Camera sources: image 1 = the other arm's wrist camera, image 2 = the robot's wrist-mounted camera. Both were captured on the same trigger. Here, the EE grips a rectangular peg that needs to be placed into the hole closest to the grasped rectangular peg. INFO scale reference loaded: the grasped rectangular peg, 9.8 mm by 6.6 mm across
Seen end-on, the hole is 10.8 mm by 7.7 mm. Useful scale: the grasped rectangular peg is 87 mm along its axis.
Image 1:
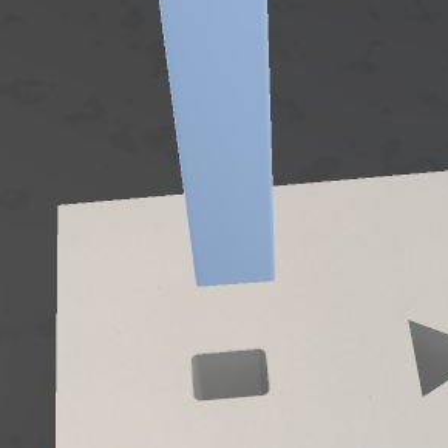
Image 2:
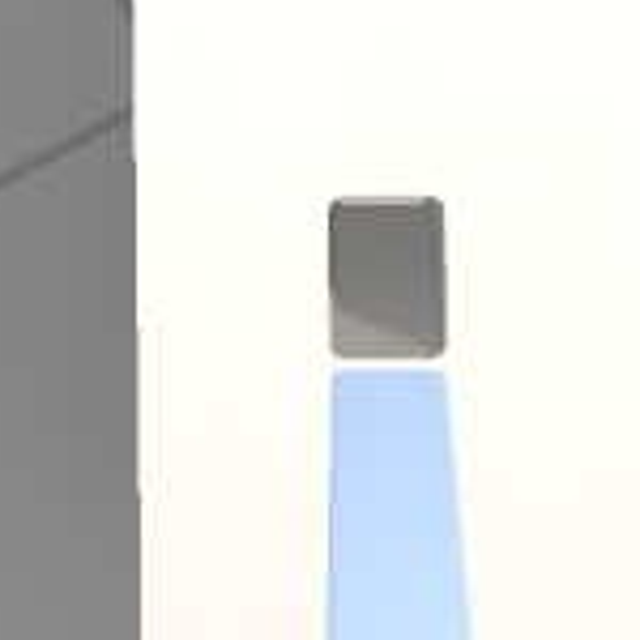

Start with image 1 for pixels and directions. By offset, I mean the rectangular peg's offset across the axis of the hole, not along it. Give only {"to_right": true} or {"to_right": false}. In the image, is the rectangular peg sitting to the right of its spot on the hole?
{"to_right": true}
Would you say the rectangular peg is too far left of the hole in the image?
No
